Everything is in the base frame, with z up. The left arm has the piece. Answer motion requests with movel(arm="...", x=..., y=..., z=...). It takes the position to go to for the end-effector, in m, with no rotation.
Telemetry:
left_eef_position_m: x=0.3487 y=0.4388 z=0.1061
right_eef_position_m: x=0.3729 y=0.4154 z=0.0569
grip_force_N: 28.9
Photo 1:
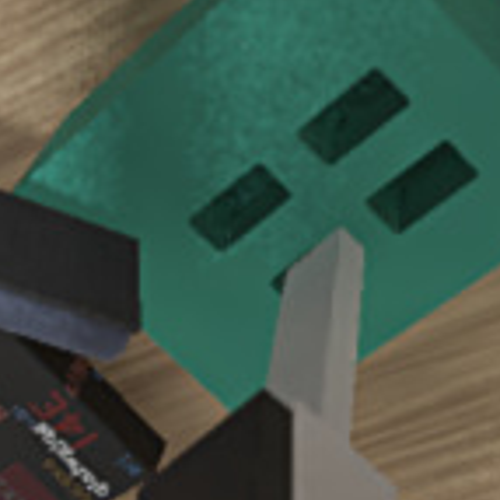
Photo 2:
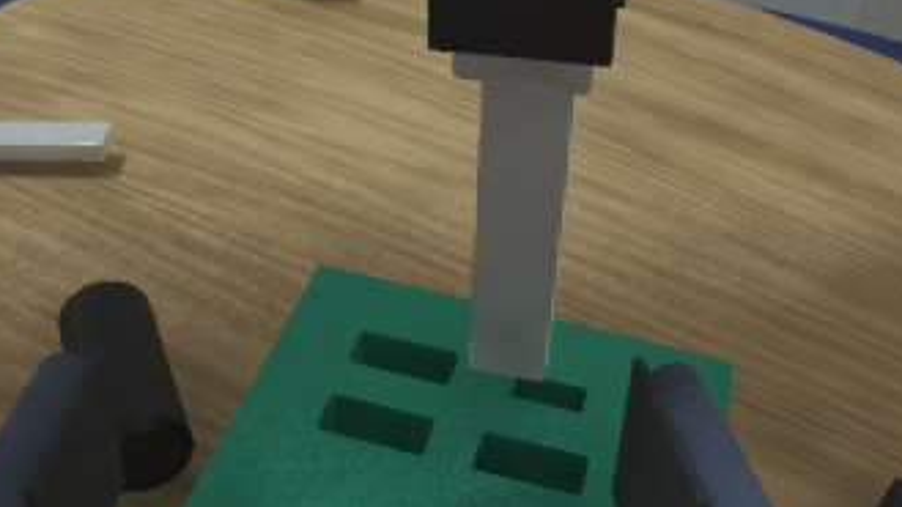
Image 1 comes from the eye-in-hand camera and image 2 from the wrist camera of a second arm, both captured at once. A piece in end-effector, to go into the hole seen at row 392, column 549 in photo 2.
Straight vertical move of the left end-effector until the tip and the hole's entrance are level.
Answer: movel(arm="left", x=0.3487, y=0.4388, z=0.1003)
